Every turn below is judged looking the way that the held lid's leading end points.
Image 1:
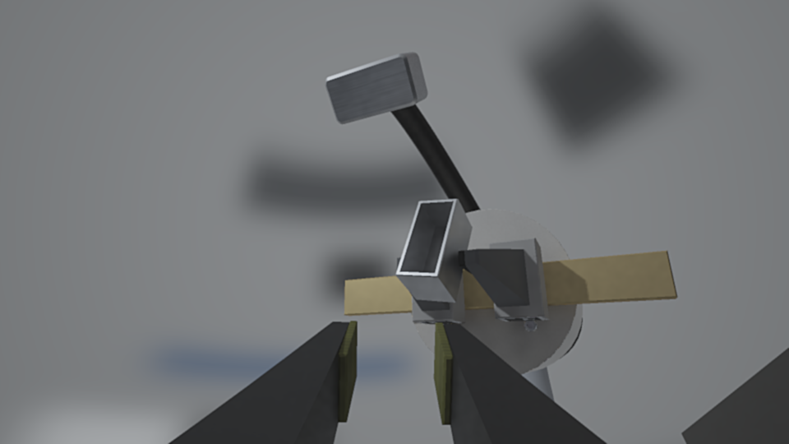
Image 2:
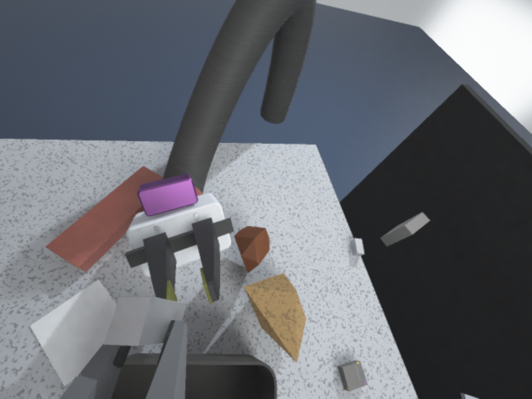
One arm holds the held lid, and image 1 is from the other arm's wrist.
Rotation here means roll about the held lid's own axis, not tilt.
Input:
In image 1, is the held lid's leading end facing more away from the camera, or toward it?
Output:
Toward
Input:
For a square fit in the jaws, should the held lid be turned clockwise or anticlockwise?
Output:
Clockwise
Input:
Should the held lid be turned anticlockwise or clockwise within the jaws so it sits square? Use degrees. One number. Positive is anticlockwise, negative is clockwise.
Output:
-9
